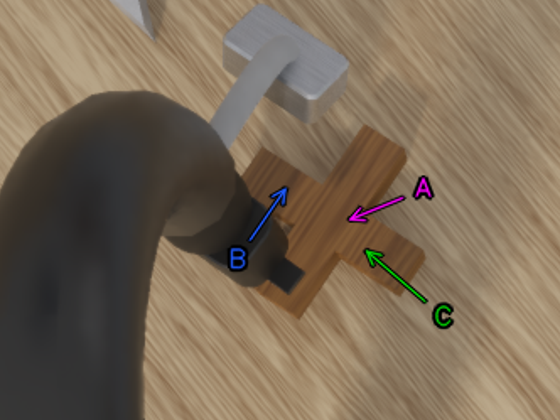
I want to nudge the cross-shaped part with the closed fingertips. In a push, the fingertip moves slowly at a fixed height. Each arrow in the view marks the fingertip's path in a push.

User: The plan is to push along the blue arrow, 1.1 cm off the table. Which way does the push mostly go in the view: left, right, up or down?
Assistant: up

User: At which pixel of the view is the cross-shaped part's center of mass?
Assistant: (331, 222)

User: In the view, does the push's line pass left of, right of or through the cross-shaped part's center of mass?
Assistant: Left of it

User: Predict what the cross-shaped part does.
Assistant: It slides, and turns clockwise by about 20° (seen from above).
